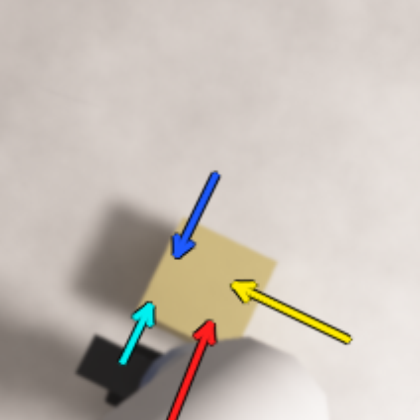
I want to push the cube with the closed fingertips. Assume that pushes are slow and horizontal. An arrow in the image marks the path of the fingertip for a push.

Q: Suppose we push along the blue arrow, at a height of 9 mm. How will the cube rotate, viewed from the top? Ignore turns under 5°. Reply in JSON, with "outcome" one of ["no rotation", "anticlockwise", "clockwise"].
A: {"outcome": "anticlockwise"}
